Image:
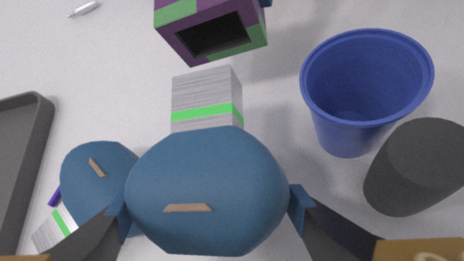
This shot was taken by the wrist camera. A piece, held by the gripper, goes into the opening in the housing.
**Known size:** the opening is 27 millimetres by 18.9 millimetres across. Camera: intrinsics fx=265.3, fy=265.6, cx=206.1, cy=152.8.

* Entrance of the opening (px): (213, 37)
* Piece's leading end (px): (207, 79)
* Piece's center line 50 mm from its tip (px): (208, 197)
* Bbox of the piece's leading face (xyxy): [173, 63, 240, 92]
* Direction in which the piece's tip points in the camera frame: [-0.01, -0.97, 0.24]
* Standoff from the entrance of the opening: 20.0 mm
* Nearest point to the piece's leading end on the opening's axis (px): (215, 77)
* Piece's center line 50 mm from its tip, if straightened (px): (211, 197)
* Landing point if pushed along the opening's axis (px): (206, 39)
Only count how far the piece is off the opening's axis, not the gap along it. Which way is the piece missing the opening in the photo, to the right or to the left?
It's missing it to the left.
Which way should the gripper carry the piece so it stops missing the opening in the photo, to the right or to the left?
It should carry it to the right.
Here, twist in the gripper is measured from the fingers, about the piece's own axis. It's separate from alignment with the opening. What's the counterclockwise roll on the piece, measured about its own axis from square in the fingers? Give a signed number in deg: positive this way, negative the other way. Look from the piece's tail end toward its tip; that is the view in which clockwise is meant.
22
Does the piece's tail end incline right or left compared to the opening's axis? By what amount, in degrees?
Left, 1°
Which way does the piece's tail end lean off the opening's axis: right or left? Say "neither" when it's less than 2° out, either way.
neither
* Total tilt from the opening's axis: 2°
